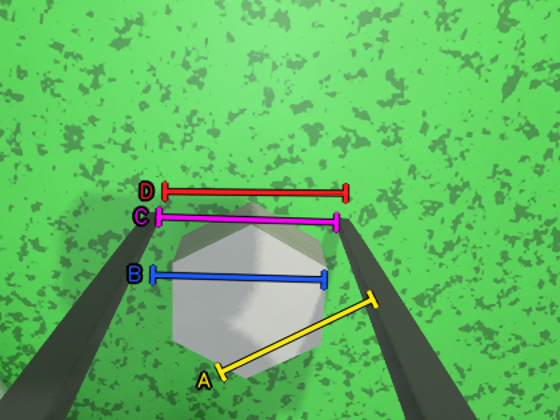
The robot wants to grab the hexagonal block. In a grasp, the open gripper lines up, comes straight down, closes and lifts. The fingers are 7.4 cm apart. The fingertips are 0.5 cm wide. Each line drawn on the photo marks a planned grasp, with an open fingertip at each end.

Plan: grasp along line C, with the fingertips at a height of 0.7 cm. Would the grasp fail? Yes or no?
Yes
